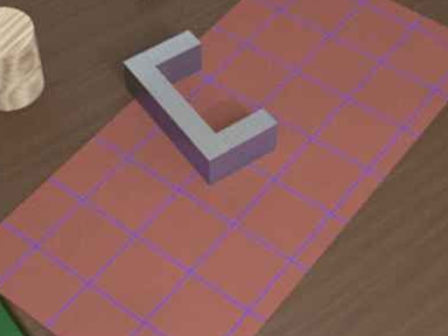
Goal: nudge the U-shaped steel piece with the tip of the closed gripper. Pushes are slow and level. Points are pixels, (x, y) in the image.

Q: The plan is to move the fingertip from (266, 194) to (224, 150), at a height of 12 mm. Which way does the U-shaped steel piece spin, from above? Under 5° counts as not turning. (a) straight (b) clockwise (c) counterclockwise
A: a
